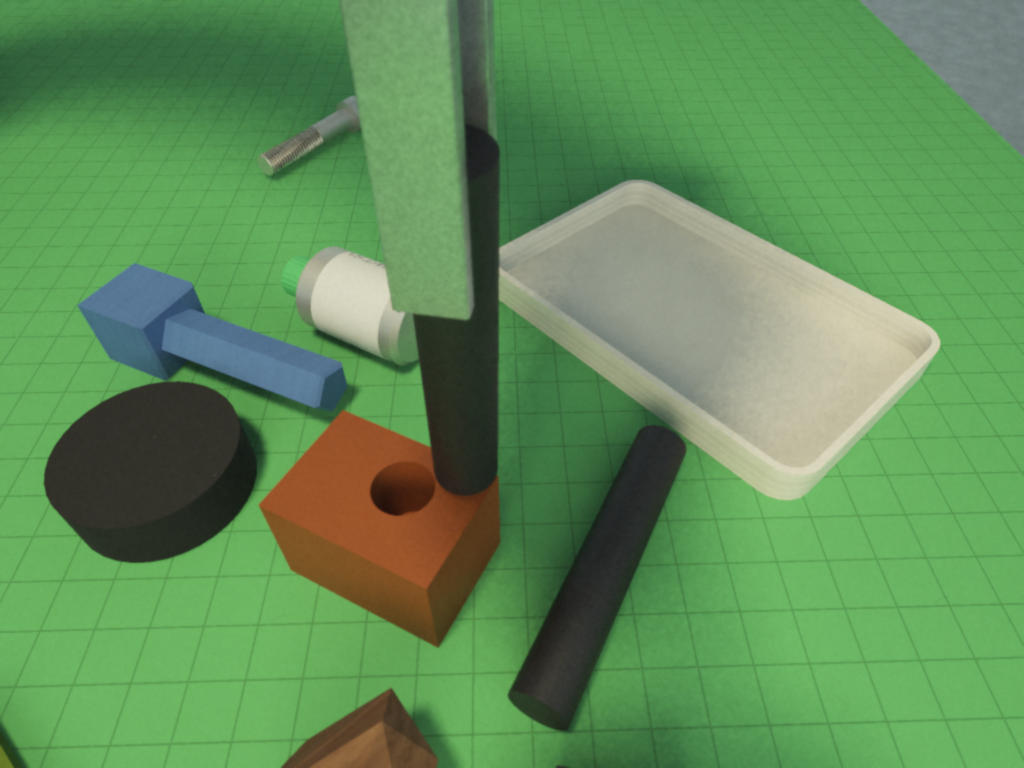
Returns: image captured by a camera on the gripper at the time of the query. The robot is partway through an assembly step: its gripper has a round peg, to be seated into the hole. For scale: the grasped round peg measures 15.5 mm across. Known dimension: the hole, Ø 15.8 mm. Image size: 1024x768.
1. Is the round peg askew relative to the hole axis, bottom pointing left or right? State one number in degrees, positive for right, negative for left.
-0.3
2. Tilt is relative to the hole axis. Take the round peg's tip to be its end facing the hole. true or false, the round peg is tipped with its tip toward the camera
false
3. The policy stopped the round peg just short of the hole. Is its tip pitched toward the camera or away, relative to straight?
Its tip is pitched away from the camera.
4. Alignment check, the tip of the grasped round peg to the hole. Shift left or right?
Left
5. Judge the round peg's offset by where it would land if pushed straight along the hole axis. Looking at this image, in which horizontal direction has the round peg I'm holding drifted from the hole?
To the right.
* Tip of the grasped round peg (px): (466, 467)
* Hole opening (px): (402, 487)
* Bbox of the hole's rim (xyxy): [370, 461, 435, 515]
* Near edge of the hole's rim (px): (405, 515)
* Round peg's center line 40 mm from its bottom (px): (459, 359)
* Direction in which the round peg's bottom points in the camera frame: [-0.02, 0.62, 0.79]
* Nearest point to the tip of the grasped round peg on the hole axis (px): (400, 478)
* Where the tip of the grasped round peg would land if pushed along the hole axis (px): (466, 476)
